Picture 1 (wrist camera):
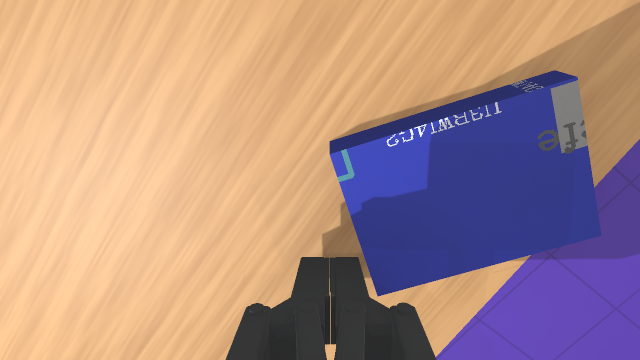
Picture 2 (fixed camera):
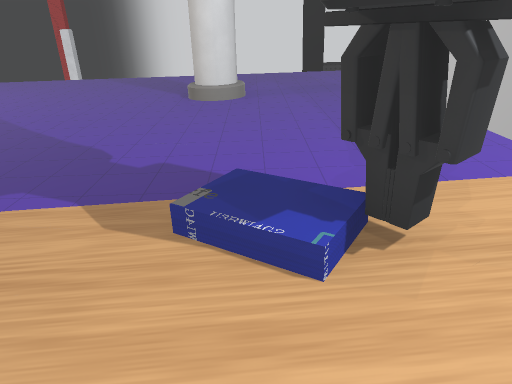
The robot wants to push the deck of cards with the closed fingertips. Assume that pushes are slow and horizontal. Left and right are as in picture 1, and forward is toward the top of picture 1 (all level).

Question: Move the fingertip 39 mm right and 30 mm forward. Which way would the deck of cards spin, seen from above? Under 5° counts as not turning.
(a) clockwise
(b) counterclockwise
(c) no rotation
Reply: c
